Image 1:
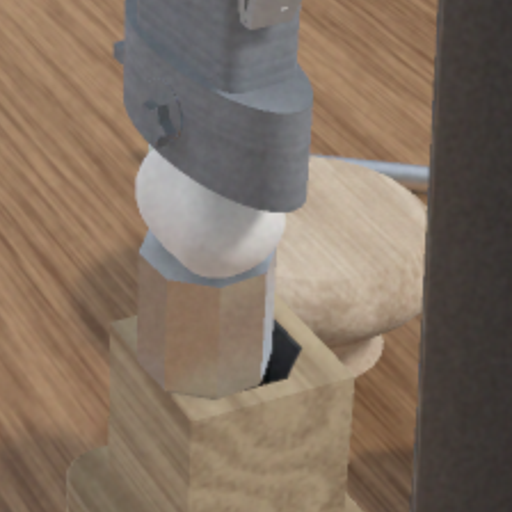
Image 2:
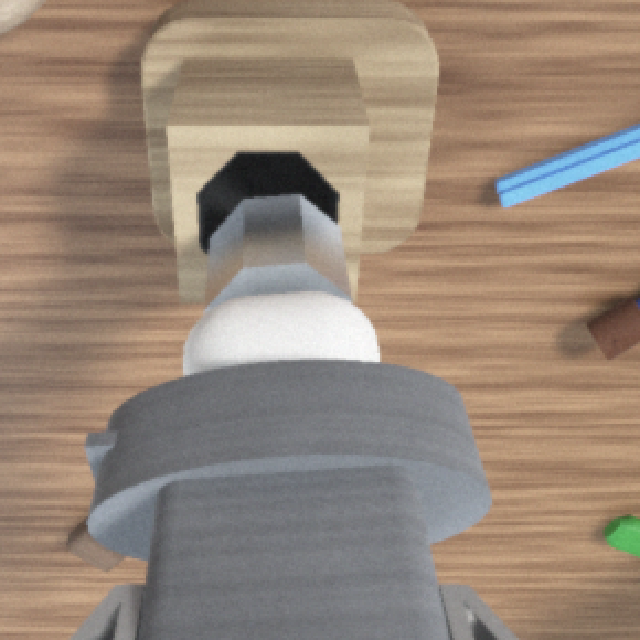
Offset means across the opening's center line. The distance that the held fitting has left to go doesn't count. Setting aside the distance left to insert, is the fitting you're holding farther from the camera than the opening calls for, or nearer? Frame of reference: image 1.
Nearer

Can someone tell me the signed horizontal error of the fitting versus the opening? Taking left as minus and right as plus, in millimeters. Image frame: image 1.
-5 mm

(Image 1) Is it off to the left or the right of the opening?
left
